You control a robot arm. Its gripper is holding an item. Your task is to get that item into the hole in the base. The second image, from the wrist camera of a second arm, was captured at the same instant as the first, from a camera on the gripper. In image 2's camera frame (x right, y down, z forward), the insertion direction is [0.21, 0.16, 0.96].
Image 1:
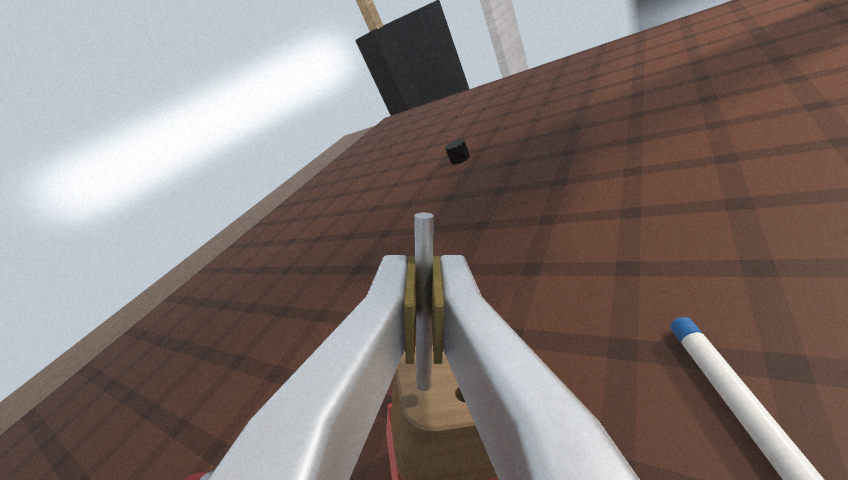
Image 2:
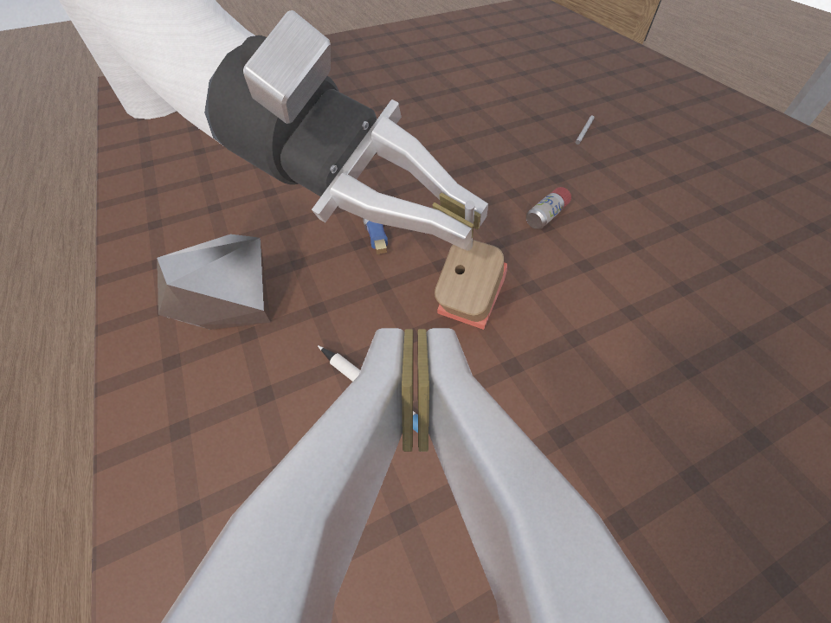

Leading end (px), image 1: (423, 385)
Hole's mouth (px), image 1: (464, 393)
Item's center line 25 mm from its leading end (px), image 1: (423, 326)
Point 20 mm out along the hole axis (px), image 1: (472, 352)
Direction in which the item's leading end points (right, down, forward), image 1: [0.00, 0.92, 0.39]
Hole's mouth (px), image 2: (459, 269)
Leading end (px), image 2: (468, 247)
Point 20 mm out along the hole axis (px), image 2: (456, 261)
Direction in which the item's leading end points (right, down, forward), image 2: [0.12, 0.20, 0.97]
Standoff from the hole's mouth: 5.8 mm
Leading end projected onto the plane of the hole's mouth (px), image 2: (468, 249)
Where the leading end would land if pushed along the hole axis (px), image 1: (422, 396)
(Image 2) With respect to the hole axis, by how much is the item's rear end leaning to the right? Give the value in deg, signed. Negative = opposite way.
6
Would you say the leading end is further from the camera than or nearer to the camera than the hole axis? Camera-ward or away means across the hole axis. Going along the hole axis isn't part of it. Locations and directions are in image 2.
Further
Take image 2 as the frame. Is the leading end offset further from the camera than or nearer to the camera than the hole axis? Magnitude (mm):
Further, 12.0 mm
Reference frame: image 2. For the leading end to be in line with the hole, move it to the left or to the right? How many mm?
Left, 10.0 mm
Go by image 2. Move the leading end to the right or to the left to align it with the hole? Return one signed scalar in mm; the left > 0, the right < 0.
10.0
